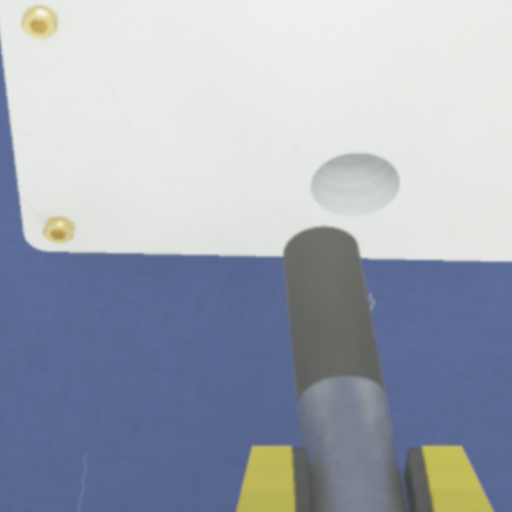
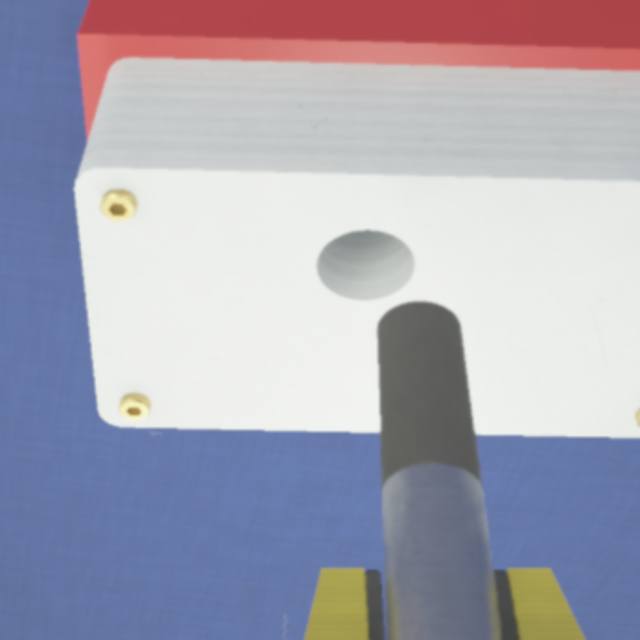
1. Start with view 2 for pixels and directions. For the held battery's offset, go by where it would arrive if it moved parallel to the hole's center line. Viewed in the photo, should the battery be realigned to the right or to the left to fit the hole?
Left
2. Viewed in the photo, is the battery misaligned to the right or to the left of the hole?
Right
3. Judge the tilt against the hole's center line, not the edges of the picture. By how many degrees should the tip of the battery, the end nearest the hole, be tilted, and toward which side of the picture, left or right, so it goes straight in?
2° to the left
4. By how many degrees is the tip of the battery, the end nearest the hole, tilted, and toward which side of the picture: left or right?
2° to the right
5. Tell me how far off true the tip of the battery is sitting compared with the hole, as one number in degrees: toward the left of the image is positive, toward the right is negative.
-2°
